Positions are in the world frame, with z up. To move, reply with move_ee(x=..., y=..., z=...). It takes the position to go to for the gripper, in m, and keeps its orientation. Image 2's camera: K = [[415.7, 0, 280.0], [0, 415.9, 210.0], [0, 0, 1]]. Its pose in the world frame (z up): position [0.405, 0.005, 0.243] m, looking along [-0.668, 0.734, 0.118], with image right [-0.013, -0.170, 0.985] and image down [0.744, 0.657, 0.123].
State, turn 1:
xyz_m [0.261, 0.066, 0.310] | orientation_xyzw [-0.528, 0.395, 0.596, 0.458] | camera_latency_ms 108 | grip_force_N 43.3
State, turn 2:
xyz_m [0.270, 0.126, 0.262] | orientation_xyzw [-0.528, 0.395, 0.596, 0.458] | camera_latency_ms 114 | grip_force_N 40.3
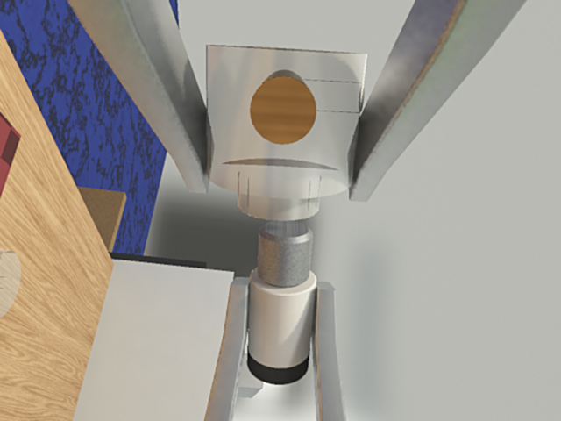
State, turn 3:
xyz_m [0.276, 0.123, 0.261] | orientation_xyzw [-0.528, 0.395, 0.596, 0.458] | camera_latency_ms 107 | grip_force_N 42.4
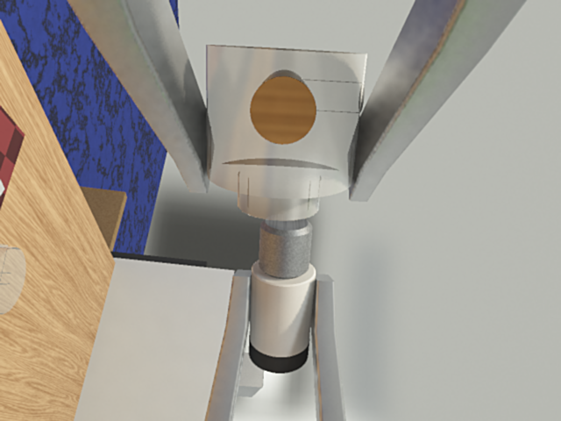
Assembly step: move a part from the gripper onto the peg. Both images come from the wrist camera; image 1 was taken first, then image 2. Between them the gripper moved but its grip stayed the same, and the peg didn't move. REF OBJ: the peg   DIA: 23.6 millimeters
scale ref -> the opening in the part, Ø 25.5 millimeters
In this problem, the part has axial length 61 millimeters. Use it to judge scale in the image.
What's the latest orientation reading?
[-0.528, 0.395, 0.596, 0.458]
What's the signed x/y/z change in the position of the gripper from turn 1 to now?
[0.015, 0.057, -0.049]
